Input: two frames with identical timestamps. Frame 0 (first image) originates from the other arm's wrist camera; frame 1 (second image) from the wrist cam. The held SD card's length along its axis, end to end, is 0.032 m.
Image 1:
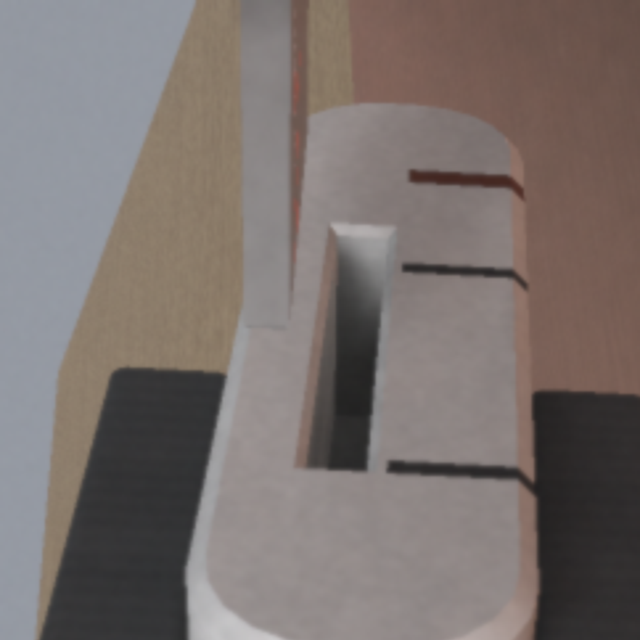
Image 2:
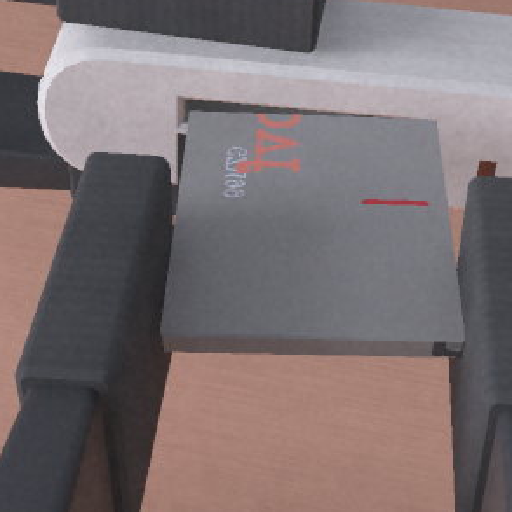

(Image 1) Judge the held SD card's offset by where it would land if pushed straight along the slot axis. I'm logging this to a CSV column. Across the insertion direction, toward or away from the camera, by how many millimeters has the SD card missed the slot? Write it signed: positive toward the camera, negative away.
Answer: -1
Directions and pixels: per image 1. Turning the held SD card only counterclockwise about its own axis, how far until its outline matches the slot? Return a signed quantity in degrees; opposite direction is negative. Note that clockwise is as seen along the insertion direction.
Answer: -2
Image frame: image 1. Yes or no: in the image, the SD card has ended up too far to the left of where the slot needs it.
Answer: Yes
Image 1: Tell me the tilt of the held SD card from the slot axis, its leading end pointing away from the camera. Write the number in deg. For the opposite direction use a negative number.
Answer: -2
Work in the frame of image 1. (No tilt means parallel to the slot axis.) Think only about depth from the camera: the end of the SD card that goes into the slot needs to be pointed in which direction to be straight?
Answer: Away from the camera
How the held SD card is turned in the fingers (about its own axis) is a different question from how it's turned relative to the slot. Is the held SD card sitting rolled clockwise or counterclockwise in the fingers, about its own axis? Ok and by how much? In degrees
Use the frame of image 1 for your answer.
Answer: 0 deg
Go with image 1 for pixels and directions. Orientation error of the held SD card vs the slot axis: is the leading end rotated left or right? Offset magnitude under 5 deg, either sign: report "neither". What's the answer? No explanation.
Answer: neither
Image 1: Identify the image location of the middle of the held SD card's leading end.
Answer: (279, 223)
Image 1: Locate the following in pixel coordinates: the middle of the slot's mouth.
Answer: (350, 335)
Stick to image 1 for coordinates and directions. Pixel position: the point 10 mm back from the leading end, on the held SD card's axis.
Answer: (278, 30)
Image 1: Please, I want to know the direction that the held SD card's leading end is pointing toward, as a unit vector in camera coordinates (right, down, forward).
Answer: [-0.06, 0.81, 0.59]
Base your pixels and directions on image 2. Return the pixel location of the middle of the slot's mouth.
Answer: (302, 124)
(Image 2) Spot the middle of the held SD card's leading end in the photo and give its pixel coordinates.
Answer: (313, 123)
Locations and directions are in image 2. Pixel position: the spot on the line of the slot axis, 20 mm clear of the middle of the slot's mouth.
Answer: (291, 244)
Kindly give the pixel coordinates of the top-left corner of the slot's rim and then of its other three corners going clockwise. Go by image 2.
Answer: (181, 100), (423, 123), (419, 147), (181, 125)
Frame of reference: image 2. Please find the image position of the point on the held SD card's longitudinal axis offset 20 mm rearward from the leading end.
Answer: (313, 251)
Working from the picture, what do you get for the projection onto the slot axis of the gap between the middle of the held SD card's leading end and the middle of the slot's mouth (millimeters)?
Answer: 6
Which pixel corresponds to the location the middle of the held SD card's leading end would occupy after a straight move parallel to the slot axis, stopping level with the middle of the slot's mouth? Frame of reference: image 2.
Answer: (316, 92)
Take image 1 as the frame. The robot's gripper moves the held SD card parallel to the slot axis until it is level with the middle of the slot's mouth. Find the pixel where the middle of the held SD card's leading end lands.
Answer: (279, 320)
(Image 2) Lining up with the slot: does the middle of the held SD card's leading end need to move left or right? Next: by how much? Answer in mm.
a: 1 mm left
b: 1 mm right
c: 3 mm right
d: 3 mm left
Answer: a
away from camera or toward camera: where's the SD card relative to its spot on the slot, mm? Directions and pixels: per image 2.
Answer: toward camera, 4 mm
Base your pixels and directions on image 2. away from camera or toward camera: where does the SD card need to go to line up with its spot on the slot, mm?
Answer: away from camera, 4 mm
